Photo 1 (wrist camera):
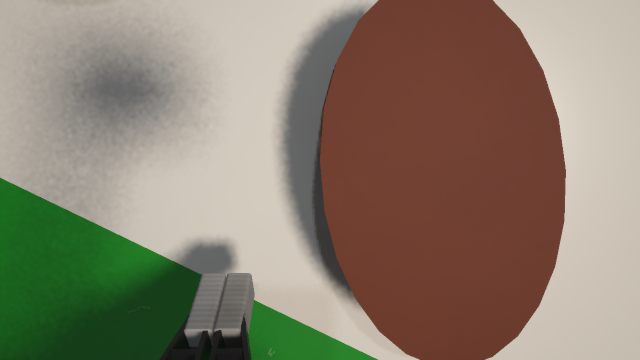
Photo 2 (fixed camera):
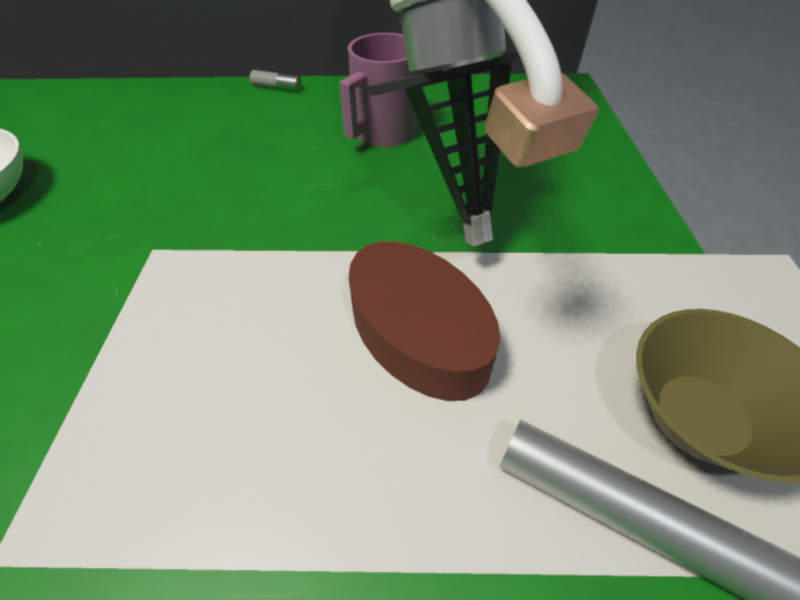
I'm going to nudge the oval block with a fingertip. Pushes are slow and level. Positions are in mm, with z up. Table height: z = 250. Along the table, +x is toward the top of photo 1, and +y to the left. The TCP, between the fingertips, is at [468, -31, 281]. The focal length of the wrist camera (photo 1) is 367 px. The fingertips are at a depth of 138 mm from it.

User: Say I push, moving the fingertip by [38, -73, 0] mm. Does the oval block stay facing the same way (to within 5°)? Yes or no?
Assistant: Yes

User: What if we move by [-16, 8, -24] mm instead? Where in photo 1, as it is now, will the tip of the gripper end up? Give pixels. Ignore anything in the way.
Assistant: [225, 294]

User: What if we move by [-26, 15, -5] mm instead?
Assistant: [197, 340]

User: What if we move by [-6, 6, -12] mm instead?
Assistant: [221, 284]
